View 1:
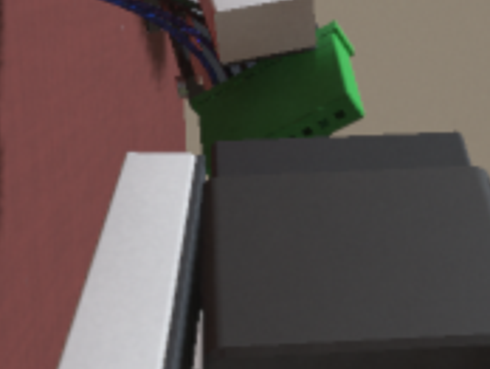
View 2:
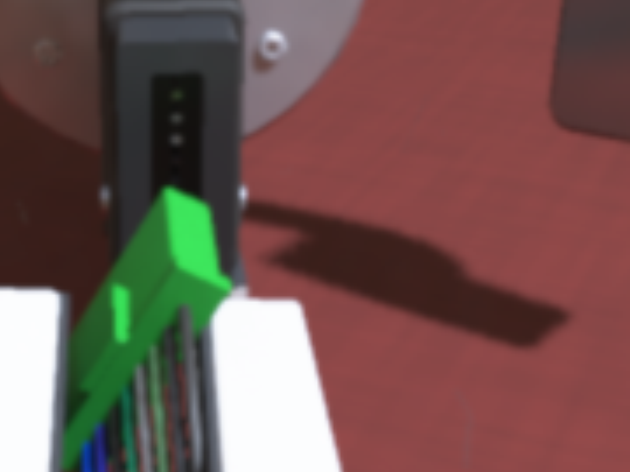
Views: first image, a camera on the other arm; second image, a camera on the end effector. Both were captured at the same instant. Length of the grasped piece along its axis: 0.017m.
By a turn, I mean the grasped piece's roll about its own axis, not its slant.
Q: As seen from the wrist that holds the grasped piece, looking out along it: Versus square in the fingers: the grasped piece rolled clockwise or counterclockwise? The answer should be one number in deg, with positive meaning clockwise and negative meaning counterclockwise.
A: 26

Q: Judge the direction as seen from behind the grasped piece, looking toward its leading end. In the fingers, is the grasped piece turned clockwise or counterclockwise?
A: clockwise

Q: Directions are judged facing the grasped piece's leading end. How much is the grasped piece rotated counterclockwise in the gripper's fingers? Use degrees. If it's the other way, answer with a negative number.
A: 26

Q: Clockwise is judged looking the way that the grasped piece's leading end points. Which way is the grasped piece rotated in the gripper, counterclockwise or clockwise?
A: clockwise
